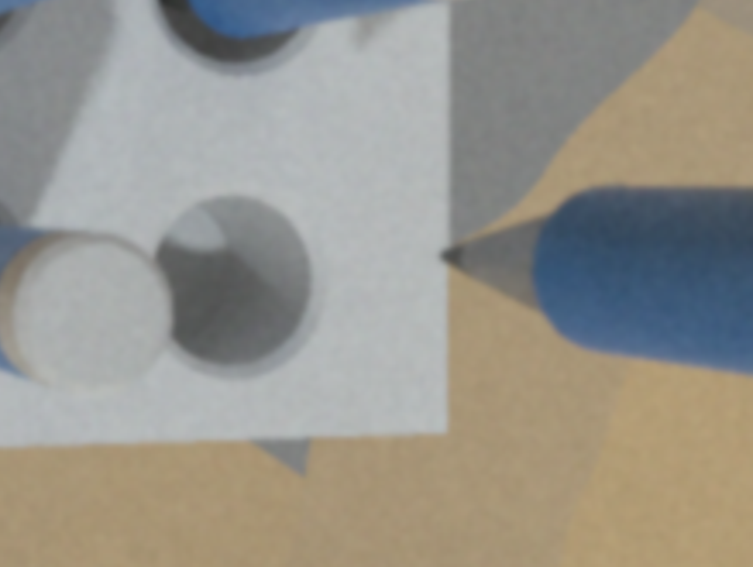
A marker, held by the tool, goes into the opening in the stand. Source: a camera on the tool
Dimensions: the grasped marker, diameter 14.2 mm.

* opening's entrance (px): (236, 280)
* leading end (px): (445, 255)
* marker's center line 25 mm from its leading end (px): (566, 265)
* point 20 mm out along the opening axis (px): (295, 288)
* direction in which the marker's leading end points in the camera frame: [-0.34, 0.05, 0.94]
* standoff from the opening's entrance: 52.8 mm
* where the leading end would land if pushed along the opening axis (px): (262, 242)
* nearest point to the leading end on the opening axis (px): (415, 302)
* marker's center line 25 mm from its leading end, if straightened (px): (564, 264)
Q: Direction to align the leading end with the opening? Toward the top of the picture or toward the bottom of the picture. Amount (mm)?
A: down, 4.8 mm
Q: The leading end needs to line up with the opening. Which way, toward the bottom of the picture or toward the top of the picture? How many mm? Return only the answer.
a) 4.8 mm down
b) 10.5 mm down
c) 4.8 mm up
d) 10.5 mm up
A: a
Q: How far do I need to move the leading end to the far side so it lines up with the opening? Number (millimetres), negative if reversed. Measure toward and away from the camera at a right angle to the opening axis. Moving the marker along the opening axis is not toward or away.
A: -2.8
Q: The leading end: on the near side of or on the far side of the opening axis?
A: far side
